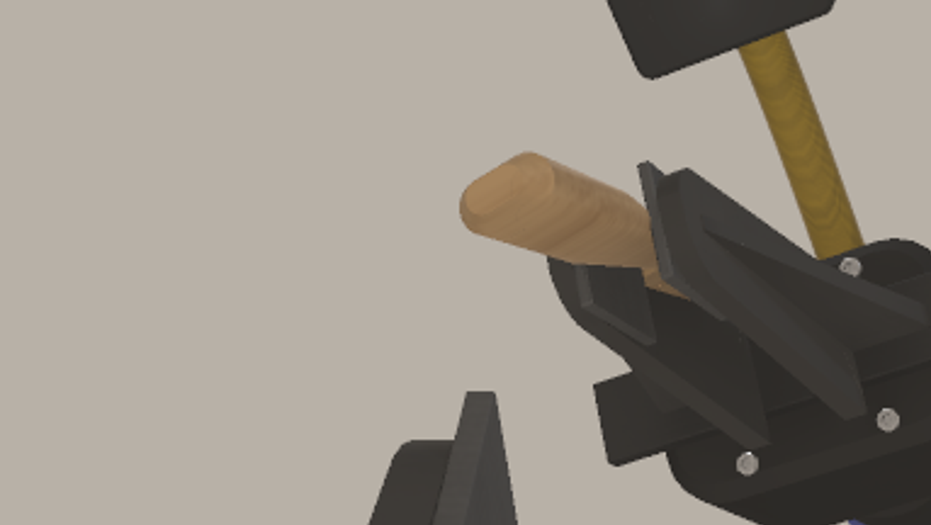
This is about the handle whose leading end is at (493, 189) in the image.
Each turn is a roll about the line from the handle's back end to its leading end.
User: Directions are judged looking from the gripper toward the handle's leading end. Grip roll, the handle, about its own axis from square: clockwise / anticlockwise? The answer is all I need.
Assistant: clockwise
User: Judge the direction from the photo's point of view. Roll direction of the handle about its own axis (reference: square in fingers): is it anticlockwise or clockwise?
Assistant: anticlockwise
